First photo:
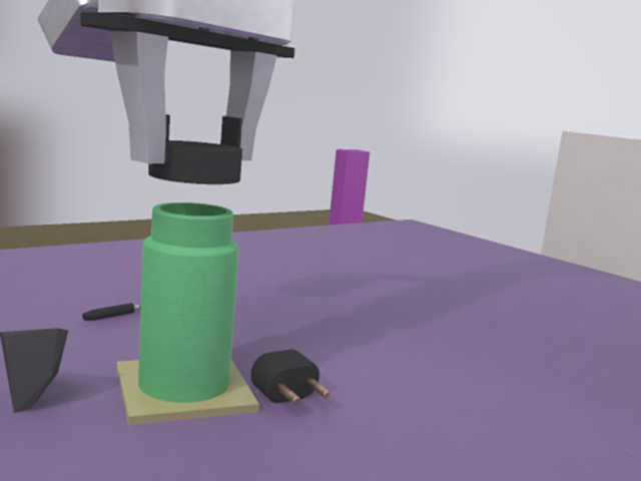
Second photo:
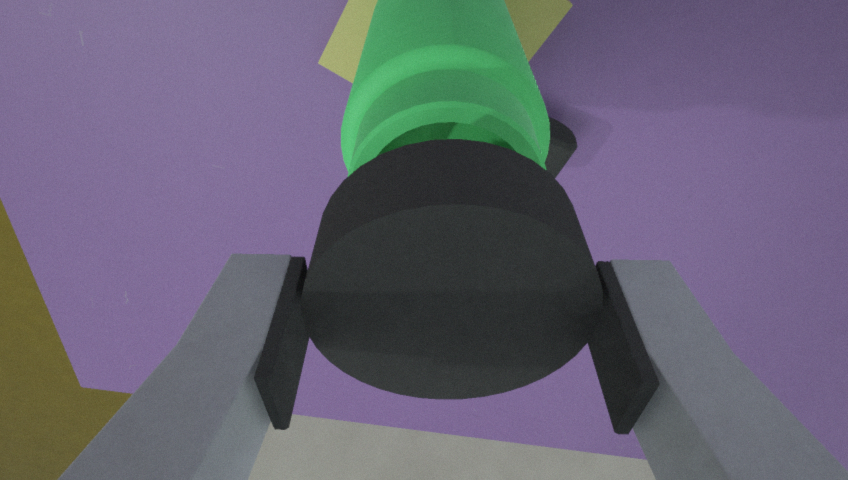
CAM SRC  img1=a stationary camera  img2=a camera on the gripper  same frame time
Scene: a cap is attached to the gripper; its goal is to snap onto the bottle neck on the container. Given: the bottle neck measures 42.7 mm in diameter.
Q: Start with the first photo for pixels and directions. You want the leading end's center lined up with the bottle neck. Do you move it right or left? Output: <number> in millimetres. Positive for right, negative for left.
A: 0
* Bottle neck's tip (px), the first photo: (193, 209)
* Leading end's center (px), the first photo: (194, 177)
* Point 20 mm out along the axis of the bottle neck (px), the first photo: (195, 172)
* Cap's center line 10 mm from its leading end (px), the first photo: (196, 158)
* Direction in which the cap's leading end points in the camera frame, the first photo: [-0.10, 0.97, 0.21]
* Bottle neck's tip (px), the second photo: (446, 196)
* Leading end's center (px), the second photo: (447, 250)
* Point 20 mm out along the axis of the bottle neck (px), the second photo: (449, 261)
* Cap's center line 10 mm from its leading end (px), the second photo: (449, 290)
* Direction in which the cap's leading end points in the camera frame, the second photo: [0.01, -0.67, 0.75]
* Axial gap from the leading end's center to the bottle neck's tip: 17 mm
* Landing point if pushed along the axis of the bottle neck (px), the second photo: (445, 196)
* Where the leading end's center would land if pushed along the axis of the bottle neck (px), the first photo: (193, 209)
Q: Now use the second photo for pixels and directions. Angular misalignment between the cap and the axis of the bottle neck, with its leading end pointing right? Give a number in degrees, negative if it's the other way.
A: 0
